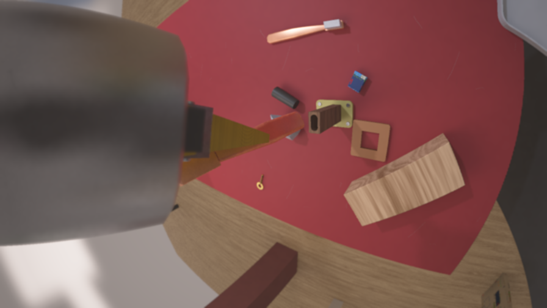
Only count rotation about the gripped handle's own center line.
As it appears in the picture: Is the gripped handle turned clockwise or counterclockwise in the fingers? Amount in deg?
Counterclockwise, 27°
